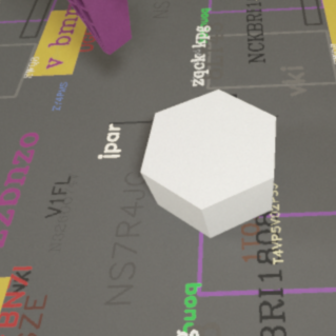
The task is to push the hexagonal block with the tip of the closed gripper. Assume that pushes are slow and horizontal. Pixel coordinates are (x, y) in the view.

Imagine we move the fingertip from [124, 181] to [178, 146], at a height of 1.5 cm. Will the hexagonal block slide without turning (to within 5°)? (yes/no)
no
